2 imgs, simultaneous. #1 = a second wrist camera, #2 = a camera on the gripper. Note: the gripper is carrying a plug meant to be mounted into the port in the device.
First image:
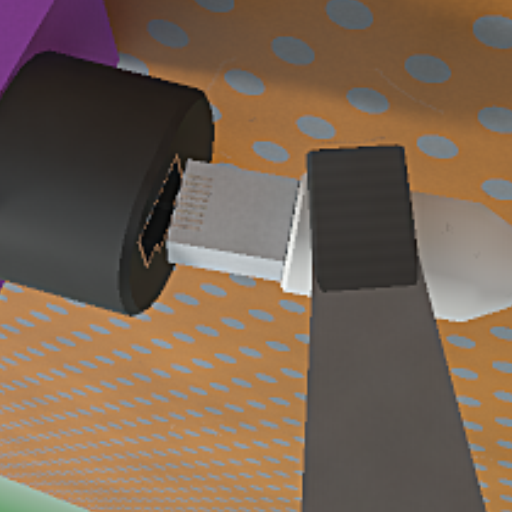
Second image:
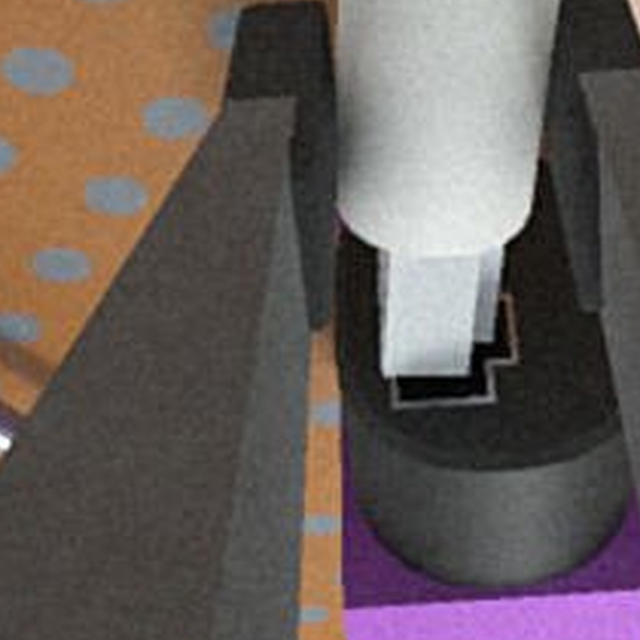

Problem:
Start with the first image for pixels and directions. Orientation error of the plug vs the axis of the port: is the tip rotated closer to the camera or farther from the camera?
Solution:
closer

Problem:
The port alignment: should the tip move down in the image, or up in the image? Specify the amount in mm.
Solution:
down, 1 mm

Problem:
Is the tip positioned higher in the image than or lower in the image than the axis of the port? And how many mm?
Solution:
higher, 1 mm

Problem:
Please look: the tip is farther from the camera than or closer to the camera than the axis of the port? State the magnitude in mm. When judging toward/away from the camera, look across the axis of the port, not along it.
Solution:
closer, 1 mm

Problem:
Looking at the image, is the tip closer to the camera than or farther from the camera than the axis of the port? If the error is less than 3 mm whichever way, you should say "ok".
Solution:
ok

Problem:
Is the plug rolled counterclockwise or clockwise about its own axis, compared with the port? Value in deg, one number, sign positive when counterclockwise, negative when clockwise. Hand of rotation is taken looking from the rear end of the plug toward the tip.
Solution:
0
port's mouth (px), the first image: [161, 210]
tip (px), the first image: [176, 210]
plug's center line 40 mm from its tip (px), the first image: [479, 263]
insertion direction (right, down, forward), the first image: [-0.96, -0.24, 0.11]
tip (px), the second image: [421, 319]
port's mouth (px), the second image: [438, 333]
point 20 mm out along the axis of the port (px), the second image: [432, 185]
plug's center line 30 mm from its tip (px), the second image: [444, 31]
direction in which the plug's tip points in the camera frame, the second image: [-0.05, 0.80, 0.60]
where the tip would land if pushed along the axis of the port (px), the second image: [422, 334]
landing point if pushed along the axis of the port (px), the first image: [160, 205]

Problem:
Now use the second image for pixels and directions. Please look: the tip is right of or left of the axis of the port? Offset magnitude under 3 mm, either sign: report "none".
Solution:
none
